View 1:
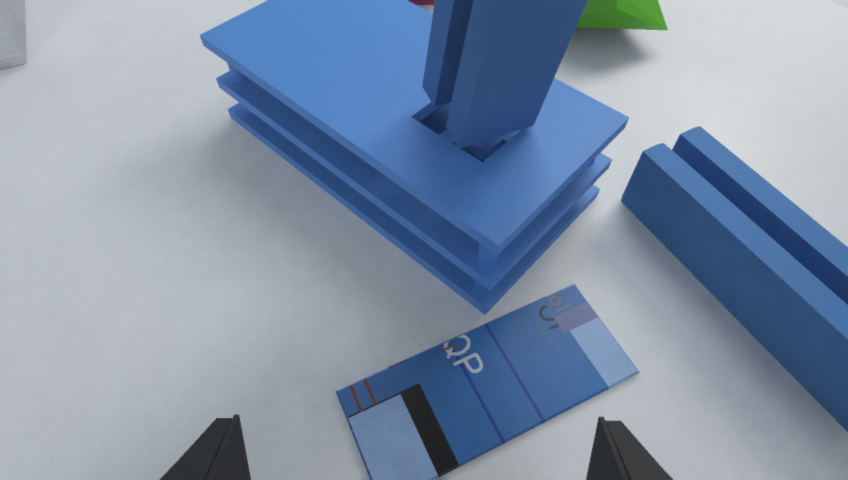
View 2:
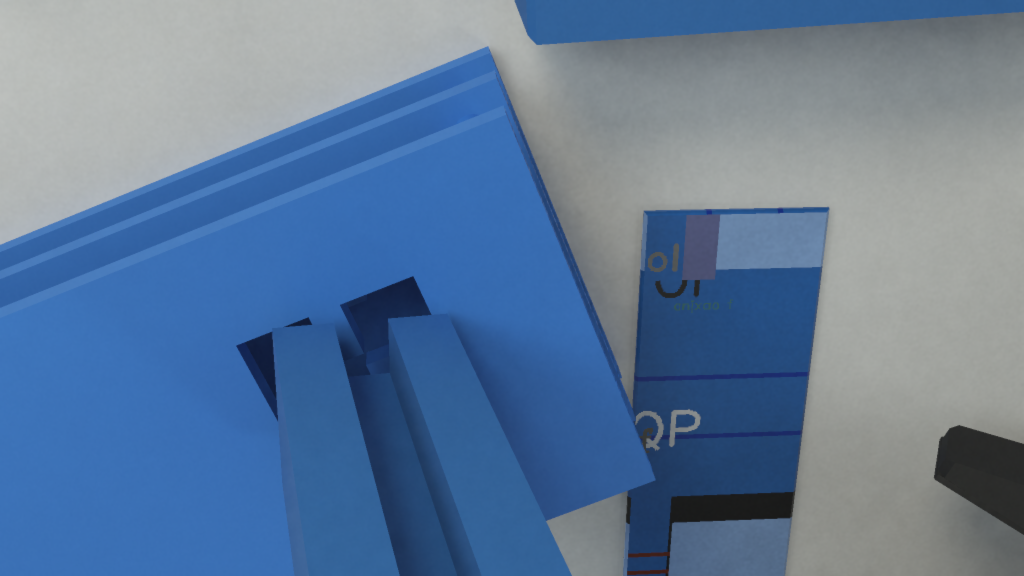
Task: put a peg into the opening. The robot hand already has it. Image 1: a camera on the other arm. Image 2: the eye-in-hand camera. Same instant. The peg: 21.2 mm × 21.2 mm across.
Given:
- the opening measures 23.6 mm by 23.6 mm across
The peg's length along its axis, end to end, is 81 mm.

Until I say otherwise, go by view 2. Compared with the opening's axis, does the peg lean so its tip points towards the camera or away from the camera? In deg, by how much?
Away, 4 degrees

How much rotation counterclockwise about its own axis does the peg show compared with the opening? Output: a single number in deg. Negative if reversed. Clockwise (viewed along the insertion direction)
-22

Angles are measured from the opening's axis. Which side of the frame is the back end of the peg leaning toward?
Right

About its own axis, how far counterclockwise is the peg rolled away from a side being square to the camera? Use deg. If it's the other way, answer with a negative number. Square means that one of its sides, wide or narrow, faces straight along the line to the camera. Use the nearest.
-12
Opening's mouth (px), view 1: (475, 115)
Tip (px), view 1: (476, 108)
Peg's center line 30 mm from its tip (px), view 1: (504, 8)
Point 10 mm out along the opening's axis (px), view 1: (478, 83)
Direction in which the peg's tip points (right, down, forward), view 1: [-0.12, 0.49, 0.87]
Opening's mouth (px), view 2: (363, 388)
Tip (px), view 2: (363, 395)
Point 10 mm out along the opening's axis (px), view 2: (361, 429)
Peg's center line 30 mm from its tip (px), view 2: (398, 524)
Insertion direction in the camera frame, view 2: [-0.08, -0.41, 0.91]
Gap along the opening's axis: 2.1 mm
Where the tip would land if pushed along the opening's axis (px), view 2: (363, 387)
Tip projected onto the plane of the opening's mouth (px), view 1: (475, 114)

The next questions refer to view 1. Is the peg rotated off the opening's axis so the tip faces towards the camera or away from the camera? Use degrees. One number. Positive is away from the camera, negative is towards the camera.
6

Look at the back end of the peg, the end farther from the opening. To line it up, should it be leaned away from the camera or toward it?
Away

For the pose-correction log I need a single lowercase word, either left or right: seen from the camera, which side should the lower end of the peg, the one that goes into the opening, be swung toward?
right

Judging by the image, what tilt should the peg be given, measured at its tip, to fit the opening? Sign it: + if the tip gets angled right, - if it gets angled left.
7°
